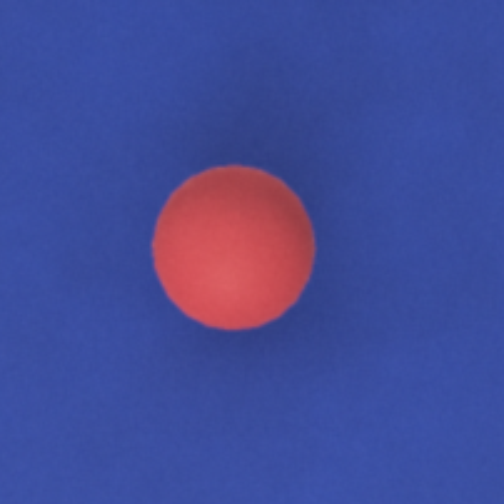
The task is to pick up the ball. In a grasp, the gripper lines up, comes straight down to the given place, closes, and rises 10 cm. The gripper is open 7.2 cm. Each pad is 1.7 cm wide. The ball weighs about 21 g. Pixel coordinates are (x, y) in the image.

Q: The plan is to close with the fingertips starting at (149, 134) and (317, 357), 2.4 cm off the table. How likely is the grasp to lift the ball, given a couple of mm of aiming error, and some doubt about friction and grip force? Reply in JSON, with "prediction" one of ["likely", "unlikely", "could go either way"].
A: {"prediction": "likely"}
